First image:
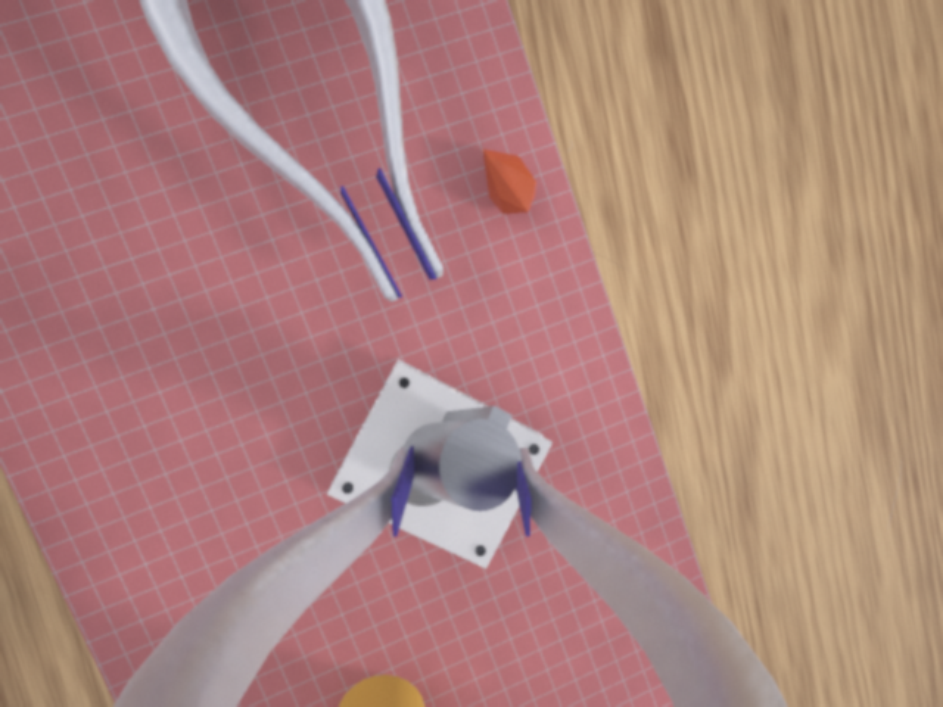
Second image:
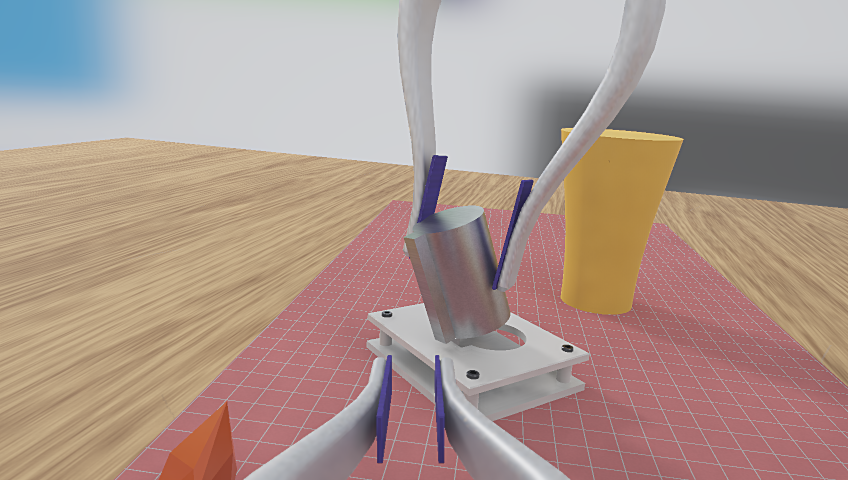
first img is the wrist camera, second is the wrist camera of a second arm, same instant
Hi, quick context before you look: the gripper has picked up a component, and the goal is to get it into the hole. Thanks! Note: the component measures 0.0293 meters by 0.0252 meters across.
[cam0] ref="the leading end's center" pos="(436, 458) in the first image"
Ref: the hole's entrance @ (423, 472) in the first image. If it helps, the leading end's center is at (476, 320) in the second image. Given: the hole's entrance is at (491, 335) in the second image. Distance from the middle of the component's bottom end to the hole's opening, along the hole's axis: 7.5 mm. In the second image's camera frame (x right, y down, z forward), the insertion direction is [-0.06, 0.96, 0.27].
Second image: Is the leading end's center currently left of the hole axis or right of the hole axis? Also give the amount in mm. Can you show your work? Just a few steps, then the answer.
Leading end at (476, 320), hole at (491, 335)
Gap along the axis ≈ 7.5 mm
Pushed straight in, it lands at (474, 339)
Its miss has a component of 17.0 px left
Scale that way ≈ 2.74 px/mm
Offset = 17.0 / 2.74 = 6.2 mm
=> Left, 6.2 mm
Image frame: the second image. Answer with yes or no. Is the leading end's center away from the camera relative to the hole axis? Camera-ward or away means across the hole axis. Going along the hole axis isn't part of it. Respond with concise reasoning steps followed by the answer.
The second image: leading end at (476, 320), hole at (491, 335)
The first image: leading end at (436, 458), hole at (423, 472)
Let g be the gap along the axis, d the offset away from the second image's camera, and s the offset to the right in the second image
s ≈ -6.2 mm
In the second image it looks 4.7 mm out along the axis: 0.92 g + 0.4 d + 0.01 s = 4.7
In the first image it looks -4.1 mm out along the axis: 0.29 g + 0.93 d + 0.22 s = -4.1
Solving: g = 7.5 mm, d = -5.3 mm
=> No
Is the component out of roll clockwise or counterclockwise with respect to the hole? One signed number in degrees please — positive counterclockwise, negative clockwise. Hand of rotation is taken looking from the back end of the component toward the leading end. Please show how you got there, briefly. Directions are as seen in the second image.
Across its leading end, its midline runs from (444, 339) to (505, 302)
Matched to the hole, that would run from (444, 338) to (506, 302)
So it's rolled about 1° counterclockwise
=> 1
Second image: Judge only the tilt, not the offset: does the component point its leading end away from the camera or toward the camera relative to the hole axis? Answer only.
Away
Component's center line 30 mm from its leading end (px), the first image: (469, 462)
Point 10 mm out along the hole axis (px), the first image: (425, 481)
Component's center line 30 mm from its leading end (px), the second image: (454, 244)
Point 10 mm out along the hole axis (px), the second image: (494, 310)
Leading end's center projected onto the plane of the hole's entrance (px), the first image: (434, 453)
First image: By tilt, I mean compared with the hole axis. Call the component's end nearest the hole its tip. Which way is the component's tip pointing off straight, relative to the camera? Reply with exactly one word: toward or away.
away
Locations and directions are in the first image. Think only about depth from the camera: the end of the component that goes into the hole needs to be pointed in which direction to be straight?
Toward the camera
